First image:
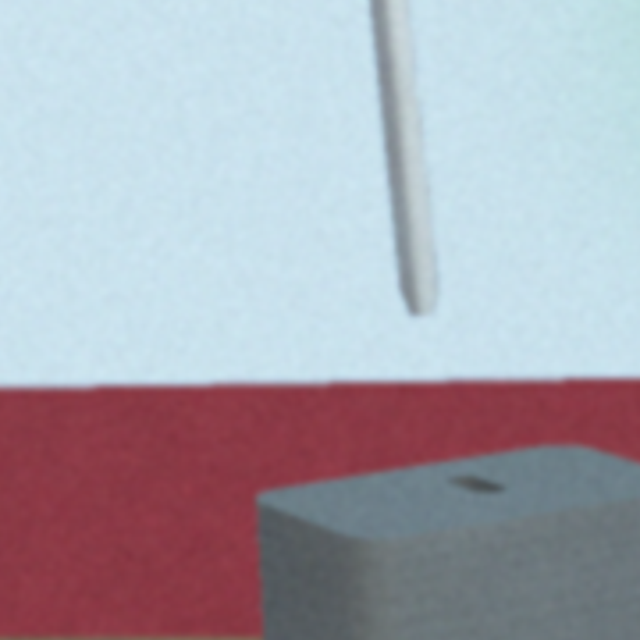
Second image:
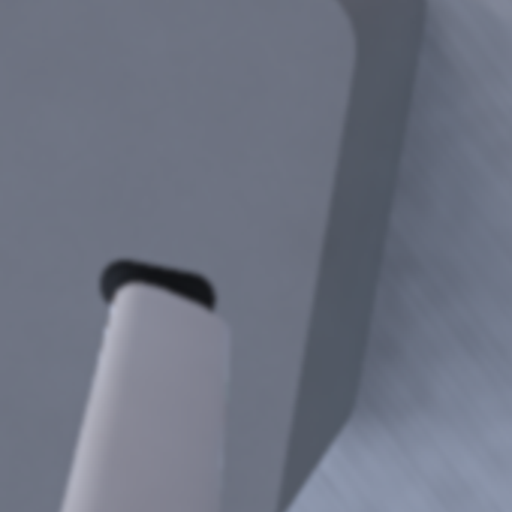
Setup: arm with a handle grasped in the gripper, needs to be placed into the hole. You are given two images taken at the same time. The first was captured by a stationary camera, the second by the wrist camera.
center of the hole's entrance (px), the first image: (476, 484)
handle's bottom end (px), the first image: (422, 316)
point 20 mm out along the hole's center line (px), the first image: (469, 343)
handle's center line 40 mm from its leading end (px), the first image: (392, 33)
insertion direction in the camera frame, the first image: [0.06, 0.99, 0.09]
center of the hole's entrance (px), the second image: (157, 291)
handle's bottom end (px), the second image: (173, 310)
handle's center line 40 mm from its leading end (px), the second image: (151, 456)
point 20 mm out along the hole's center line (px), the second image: (106, 331)
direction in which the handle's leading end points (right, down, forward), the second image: [0.04, -0.36, 0.93]
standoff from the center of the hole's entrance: 23.5 mm
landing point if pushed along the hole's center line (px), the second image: (228, 265)
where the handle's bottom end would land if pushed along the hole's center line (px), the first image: (430, 480)

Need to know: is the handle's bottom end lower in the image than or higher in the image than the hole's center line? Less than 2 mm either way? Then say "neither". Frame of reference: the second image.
higher

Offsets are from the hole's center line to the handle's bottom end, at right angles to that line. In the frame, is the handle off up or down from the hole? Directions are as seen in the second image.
up

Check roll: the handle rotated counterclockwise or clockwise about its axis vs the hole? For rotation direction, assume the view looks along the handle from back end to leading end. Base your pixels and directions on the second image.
clockwise

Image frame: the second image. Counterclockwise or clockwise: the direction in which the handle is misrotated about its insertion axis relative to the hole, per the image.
clockwise

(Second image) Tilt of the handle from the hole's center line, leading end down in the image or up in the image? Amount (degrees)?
up, 4°

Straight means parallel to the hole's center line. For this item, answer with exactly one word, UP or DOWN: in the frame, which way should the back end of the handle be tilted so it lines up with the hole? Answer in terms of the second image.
UP

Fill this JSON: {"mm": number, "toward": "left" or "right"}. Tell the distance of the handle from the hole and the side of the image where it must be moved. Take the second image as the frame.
{"mm": 6.6, "toward": "left"}

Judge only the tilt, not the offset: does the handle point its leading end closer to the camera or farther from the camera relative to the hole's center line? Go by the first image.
closer
